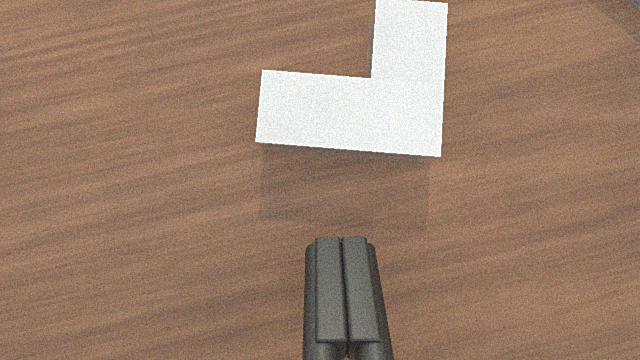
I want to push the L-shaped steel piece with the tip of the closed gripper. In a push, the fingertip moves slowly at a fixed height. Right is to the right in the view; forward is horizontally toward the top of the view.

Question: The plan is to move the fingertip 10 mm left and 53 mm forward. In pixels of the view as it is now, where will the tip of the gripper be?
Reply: (314, 118)

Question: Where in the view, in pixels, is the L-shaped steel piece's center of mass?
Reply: (366, 97)

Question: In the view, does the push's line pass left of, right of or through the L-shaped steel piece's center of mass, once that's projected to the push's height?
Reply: Left of it

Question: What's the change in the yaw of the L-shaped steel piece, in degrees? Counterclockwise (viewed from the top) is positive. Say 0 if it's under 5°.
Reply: -17
